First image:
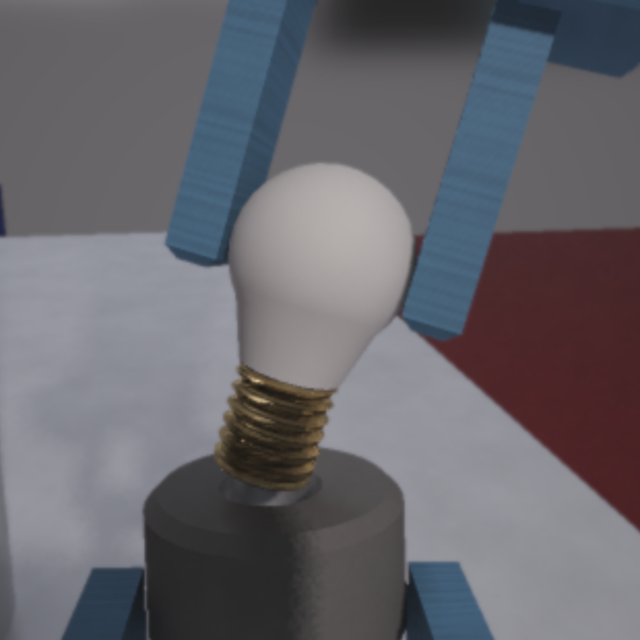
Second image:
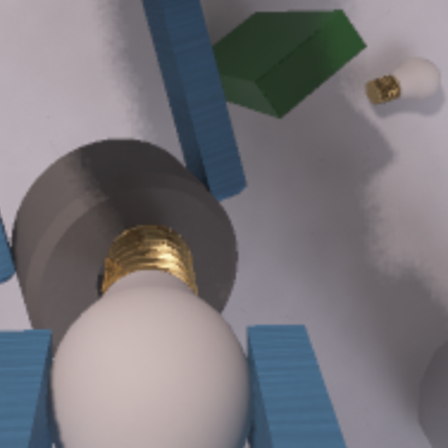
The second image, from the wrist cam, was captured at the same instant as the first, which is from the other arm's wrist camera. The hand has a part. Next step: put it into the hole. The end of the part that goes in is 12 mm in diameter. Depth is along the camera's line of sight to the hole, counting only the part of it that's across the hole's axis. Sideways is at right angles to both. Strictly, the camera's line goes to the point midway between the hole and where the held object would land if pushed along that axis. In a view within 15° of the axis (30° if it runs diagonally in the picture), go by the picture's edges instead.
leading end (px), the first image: (261, 467)
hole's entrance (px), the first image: (271, 484)
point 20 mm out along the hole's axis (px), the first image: (265, 321)
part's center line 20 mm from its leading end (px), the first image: (309, 302)
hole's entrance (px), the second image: (141, 277)
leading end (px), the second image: (149, 261)
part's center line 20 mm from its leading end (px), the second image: (149, 359)
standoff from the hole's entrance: 3.7 mm
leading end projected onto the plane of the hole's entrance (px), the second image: (141, 248)
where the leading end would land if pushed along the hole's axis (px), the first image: (262, 498)
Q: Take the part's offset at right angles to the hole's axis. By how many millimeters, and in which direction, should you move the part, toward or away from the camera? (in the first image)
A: 4.2 mm away from the camera
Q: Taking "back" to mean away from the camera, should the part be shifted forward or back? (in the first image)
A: back
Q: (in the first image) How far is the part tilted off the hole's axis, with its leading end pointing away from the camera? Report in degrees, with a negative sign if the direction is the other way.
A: 4
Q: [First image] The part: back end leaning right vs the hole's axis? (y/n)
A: yes
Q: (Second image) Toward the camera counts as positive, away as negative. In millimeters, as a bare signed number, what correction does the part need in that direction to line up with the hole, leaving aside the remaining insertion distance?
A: -3.9
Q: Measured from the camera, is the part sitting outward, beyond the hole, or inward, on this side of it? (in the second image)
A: Inward
